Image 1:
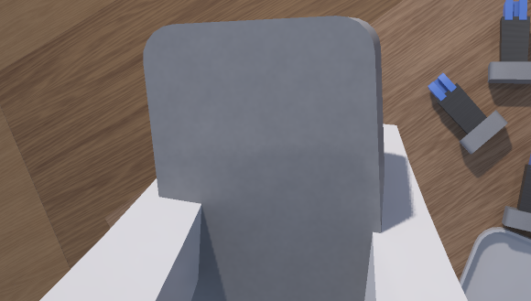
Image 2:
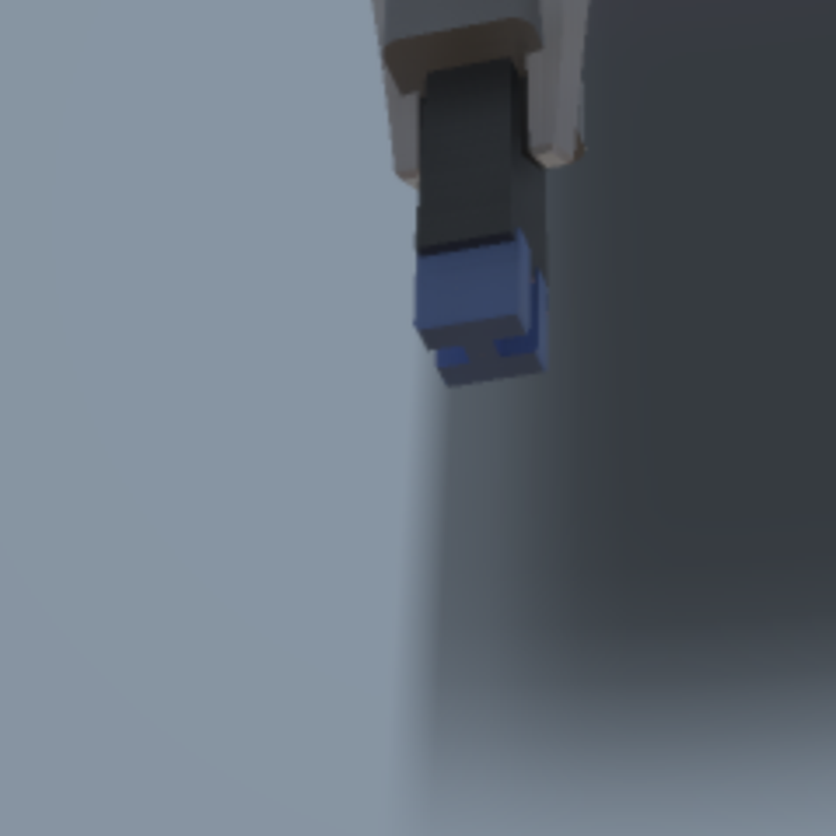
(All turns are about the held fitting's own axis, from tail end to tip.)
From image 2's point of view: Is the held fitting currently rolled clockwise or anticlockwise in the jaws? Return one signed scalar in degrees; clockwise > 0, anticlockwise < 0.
8
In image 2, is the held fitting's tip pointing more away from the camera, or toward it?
toward
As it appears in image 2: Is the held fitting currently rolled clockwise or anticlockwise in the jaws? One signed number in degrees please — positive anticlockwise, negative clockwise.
-8
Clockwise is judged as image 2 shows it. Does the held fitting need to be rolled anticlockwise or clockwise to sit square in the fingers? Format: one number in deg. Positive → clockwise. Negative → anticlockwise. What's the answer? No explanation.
-8
